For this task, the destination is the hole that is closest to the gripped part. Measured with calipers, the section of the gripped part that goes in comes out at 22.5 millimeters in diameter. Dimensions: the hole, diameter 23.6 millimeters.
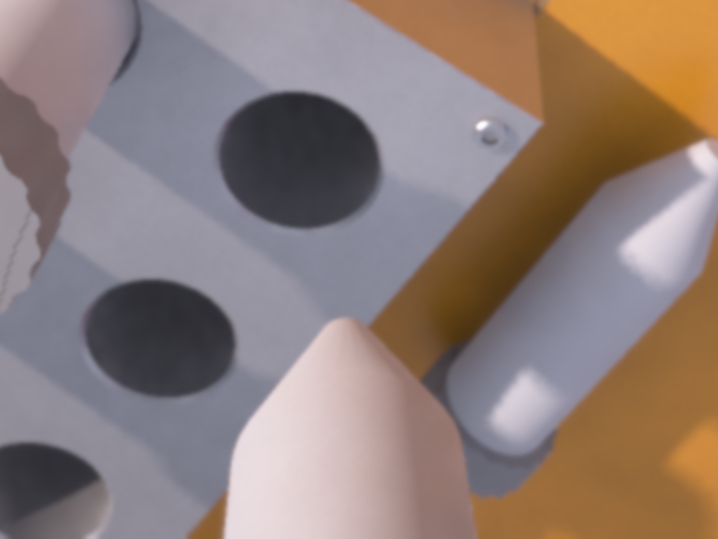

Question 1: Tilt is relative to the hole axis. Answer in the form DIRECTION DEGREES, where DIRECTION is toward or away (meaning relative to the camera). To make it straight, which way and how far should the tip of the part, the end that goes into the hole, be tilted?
toward 6

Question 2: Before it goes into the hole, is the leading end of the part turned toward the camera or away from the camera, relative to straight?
away

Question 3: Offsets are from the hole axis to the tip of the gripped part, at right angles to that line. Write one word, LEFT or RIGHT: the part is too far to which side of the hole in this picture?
RIGHT

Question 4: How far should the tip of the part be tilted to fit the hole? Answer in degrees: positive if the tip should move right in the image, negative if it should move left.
+6°

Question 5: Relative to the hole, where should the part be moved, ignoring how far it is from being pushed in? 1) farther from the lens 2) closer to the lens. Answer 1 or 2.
1

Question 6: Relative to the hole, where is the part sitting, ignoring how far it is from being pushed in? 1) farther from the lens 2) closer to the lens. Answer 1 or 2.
2
